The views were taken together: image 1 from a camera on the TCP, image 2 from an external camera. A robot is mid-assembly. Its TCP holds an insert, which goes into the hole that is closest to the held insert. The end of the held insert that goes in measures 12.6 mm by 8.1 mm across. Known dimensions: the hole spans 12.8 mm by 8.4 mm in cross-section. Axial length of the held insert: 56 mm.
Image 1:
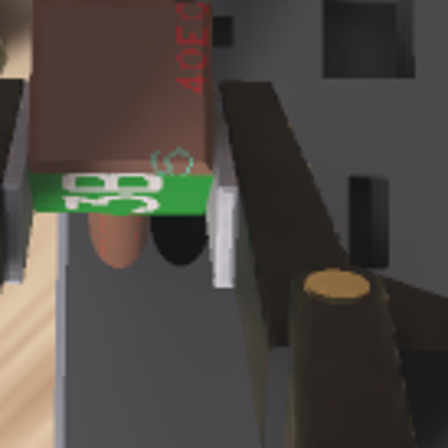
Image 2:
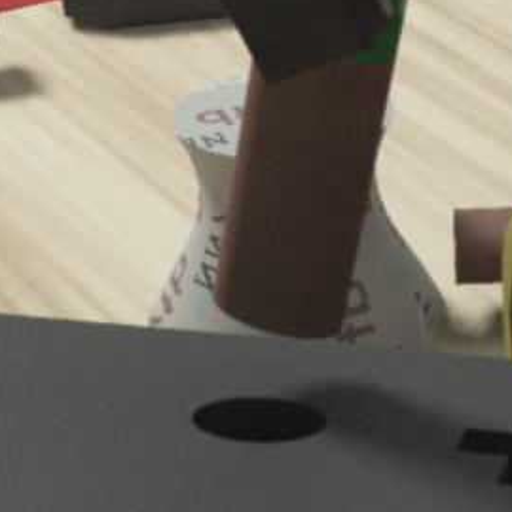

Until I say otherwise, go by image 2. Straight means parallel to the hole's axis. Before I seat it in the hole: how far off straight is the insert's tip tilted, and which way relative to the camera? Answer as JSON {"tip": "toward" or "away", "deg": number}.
{"tip": "away", "deg": 5.2}
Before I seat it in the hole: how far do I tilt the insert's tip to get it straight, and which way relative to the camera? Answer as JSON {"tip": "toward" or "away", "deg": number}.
{"tip": "toward", "deg": 5.2}
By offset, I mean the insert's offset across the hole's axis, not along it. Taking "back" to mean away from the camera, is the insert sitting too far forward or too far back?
too far back
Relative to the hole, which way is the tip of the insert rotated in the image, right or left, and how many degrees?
Left, 12.5 degrees
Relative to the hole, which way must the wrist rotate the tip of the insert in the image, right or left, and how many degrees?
Right, 12.5 degrees
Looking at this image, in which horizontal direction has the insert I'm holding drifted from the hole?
To the right.
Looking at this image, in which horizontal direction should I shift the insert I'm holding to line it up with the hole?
To the left.
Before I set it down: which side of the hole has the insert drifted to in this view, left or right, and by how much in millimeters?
Right, 2 millimeters
